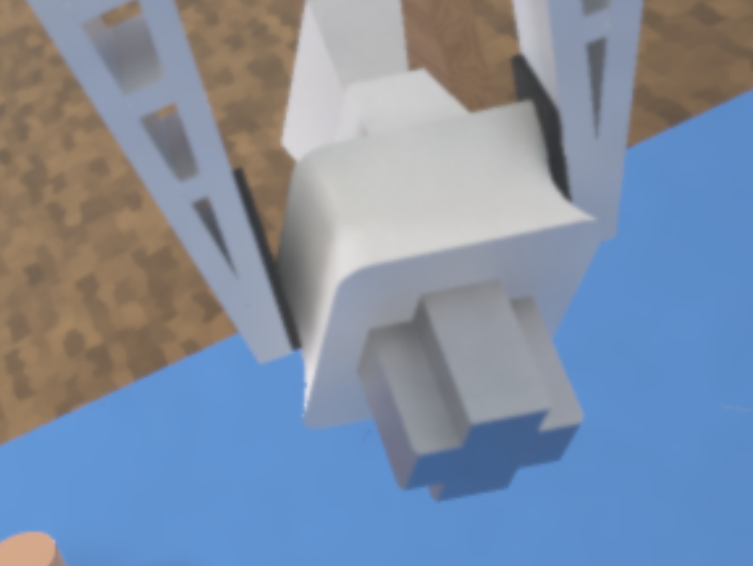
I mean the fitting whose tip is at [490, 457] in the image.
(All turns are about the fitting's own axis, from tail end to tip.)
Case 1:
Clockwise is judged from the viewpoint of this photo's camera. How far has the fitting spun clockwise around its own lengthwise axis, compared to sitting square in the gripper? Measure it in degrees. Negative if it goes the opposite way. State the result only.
16
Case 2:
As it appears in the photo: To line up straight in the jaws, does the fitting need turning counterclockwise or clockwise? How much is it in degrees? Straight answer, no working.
counterclockwise, 16°
